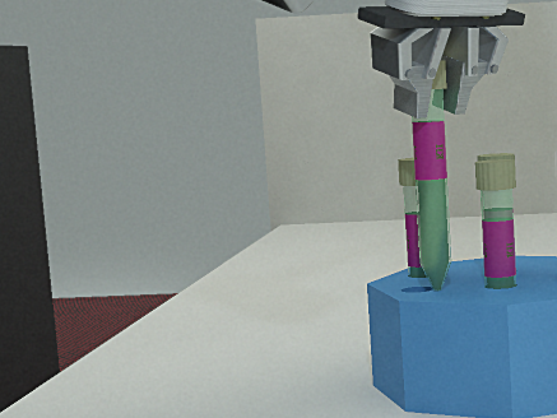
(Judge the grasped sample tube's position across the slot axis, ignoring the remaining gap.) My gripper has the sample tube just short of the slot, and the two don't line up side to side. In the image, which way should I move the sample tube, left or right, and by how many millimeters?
Left, 10 mm
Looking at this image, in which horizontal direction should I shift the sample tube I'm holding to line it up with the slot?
To the left.
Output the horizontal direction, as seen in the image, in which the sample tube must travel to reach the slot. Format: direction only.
left
